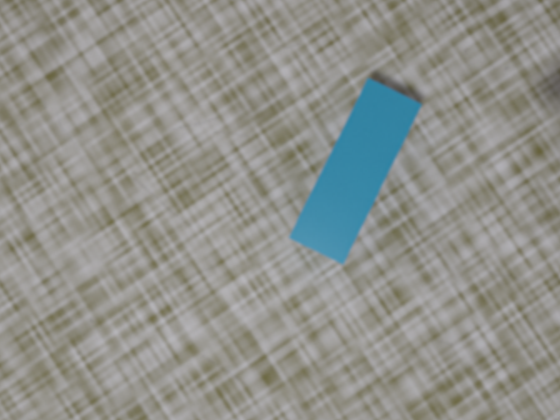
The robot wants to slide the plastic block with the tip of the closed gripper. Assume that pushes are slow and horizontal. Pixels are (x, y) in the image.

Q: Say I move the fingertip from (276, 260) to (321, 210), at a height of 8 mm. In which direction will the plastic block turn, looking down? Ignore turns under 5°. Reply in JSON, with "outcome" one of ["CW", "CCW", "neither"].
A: {"outcome": "neither"}
